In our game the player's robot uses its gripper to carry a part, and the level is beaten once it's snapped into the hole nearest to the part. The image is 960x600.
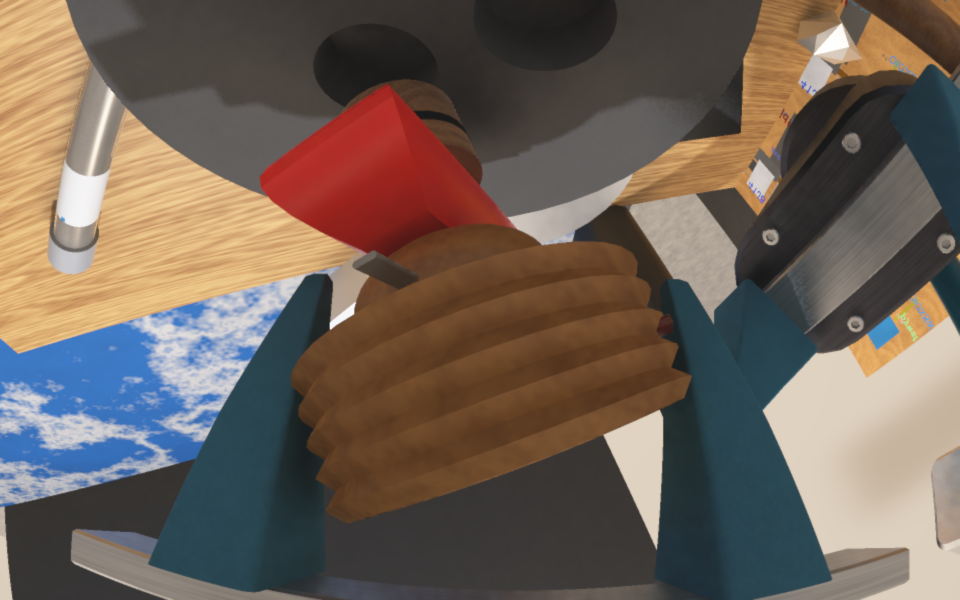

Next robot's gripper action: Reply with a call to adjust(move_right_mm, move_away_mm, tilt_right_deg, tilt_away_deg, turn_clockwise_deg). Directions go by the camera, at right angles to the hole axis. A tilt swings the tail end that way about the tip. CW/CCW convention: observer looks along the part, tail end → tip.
adjust(-5.5, -5.3, -20, 6, 0)

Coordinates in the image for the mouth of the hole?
(375, 73)

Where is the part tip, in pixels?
(393, 125)

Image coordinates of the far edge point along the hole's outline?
(368, 114)

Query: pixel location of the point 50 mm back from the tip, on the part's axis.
(479, 366)

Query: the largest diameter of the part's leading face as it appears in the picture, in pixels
120 px

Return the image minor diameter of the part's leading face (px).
79 px

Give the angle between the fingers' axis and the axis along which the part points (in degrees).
22°

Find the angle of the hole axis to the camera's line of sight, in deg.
44°

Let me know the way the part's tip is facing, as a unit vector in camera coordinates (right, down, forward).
[-0.34, -0.88, 0.35]

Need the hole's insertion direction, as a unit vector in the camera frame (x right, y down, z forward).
[0.03, -0.93, 0.37]

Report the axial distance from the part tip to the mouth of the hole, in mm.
8.2 mm

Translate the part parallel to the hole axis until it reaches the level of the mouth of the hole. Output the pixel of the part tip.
(398, 96)

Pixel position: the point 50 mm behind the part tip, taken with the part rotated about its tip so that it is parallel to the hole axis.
(359, 383)

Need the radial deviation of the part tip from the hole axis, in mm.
7.7 mm
